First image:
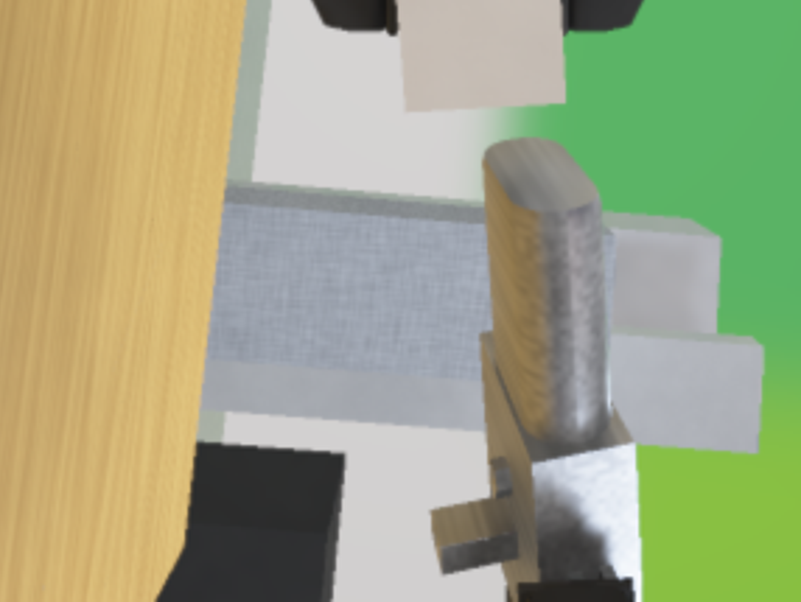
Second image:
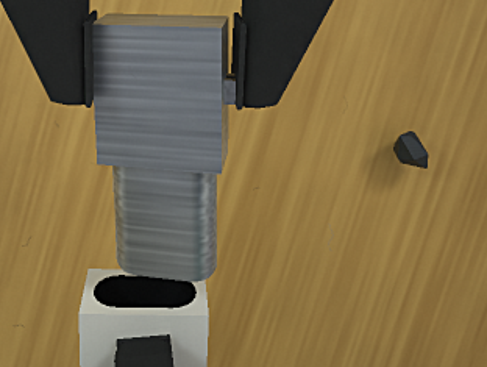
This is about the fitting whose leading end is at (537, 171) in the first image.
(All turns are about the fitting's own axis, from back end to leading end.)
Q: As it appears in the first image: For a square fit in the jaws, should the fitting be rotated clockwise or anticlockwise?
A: Clockwise

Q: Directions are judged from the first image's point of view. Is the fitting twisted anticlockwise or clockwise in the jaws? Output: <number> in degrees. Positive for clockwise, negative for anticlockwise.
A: -12.4

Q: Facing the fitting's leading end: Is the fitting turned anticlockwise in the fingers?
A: Yes
